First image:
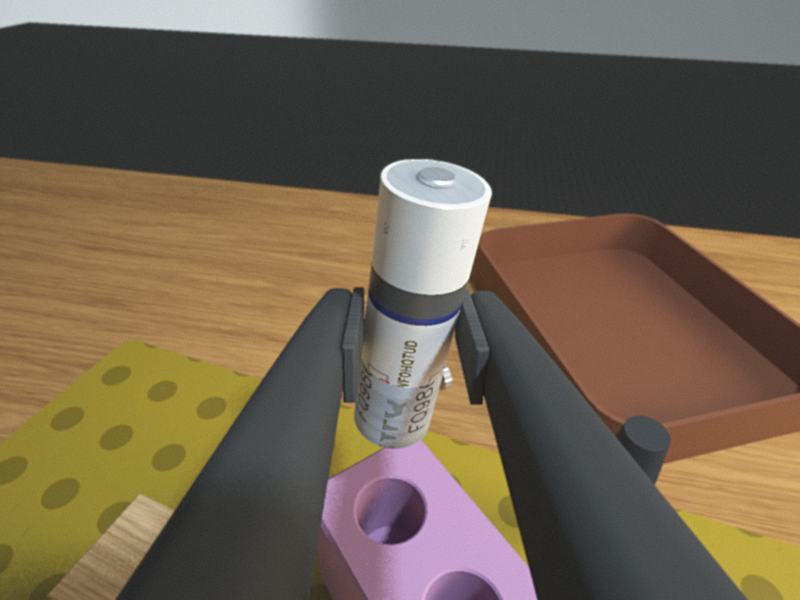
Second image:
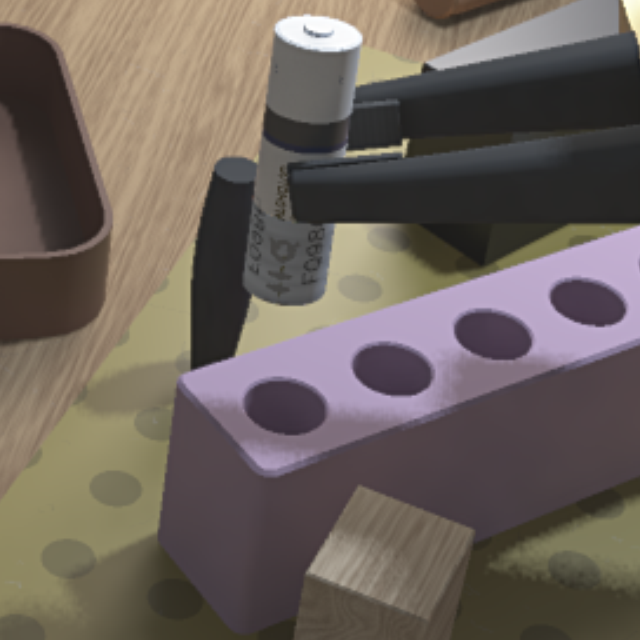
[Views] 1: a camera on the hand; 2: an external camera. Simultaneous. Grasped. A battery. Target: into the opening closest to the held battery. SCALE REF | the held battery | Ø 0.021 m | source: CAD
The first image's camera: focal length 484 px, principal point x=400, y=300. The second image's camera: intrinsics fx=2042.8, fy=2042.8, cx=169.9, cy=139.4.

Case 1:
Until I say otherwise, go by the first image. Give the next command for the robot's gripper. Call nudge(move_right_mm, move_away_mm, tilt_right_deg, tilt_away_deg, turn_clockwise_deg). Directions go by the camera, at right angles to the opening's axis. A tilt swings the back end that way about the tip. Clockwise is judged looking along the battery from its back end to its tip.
nudge(-0.1, -5.1, -7, 0, 0)
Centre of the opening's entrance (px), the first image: x=390, y=508
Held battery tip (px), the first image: x=391, y=417
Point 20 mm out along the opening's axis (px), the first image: x=391, y=472
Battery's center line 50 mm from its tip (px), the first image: x=420, y=267
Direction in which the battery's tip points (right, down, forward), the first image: [-0.13, 0.79, 0.60]
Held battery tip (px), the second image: x=284, y=285
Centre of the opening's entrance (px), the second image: x=285, y=405
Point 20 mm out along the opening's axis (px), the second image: x=294, y=345
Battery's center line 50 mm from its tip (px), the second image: x=308, y=107
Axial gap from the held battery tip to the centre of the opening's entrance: 38.7 mm
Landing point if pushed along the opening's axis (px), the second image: x=265, y=403
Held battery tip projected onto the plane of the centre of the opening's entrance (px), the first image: x=391, y=493
